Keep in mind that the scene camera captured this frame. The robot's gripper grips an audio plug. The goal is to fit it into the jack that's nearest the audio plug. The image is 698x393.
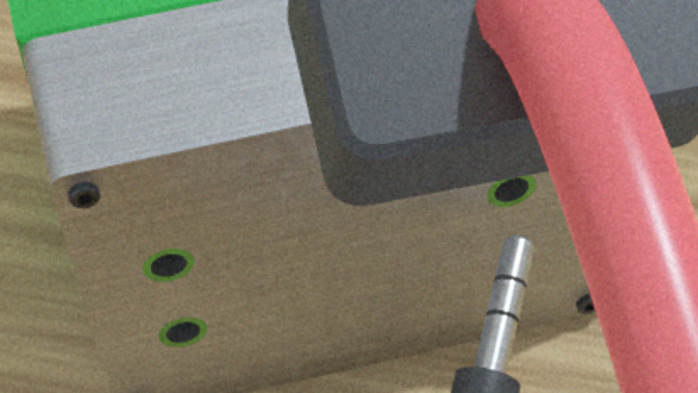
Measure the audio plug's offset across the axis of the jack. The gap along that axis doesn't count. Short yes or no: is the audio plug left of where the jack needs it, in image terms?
Yes
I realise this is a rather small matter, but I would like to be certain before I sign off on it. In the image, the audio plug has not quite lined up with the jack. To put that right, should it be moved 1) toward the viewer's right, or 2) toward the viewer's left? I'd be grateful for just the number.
1
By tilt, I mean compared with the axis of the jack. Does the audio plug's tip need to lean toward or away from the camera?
It needs to lean away from the camera.
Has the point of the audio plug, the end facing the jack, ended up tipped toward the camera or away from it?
Toward the camera
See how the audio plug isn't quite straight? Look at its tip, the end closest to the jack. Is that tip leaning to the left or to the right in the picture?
Right
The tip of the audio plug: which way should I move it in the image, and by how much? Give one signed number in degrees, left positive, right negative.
30.4°
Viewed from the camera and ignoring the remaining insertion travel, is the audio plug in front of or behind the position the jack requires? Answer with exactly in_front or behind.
behind
